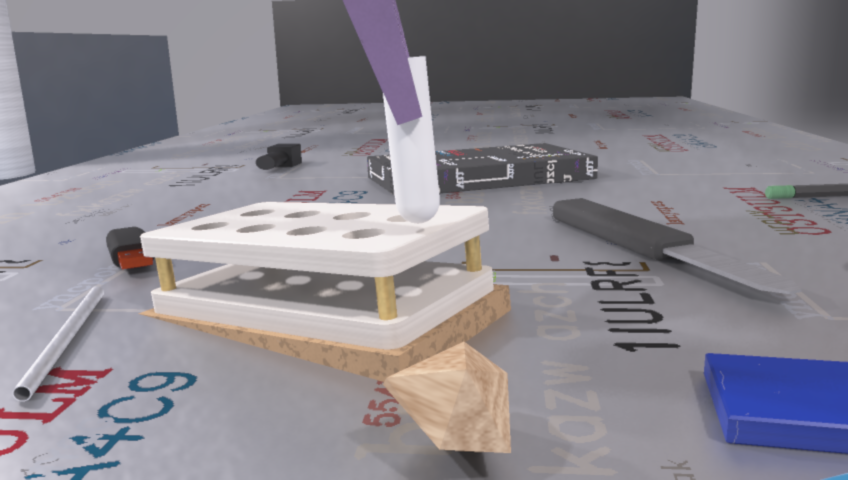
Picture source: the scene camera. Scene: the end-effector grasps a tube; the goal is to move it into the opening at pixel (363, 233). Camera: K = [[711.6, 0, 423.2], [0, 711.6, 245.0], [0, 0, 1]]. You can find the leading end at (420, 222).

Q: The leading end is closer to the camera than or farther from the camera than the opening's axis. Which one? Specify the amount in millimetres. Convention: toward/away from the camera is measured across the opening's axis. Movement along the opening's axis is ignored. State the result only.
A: Closer, 7.3 mm
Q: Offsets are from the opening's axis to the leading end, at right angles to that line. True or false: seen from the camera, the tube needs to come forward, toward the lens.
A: False
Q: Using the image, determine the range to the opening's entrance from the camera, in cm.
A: 20.7 cm
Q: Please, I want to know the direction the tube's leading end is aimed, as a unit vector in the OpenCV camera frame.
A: [0.10, 0.97, 0.23]
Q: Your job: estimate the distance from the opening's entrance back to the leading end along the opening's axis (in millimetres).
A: 2.9 mm
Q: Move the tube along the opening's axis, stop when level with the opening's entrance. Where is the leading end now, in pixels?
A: (421, 232)
